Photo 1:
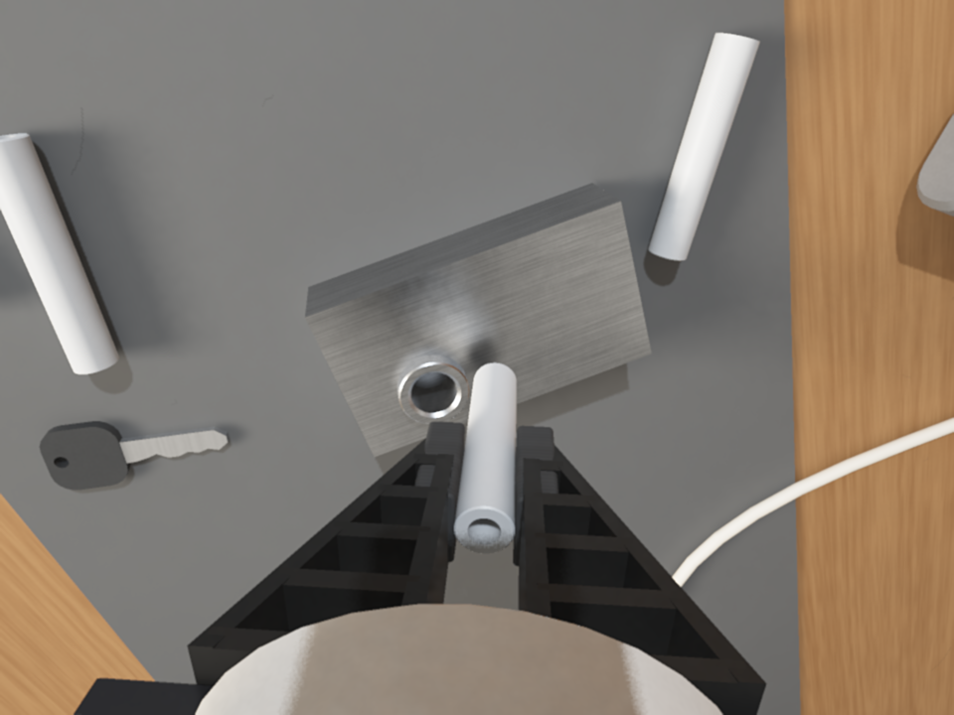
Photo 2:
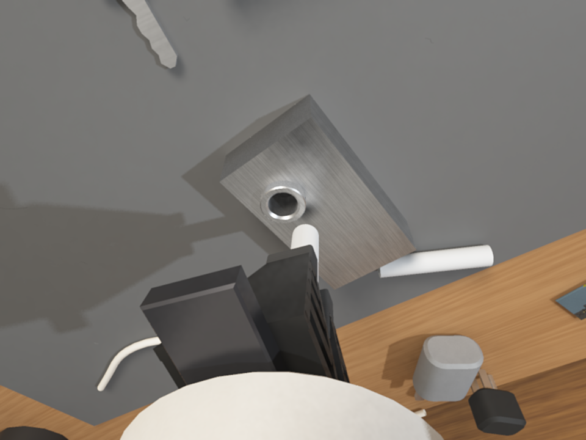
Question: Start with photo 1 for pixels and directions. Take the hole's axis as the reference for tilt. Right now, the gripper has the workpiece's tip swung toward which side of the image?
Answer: Right
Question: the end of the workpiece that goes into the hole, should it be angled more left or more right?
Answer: left
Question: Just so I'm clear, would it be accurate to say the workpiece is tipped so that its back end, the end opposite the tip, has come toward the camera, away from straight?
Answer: Yes
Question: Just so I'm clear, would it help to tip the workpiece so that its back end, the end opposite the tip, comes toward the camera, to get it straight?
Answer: No
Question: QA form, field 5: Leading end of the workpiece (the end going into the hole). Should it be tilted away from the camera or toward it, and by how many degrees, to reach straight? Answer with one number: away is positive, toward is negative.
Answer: -5°
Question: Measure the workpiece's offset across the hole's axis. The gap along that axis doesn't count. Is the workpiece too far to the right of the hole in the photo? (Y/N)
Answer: Y
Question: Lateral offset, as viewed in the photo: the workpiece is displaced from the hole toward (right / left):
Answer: Right
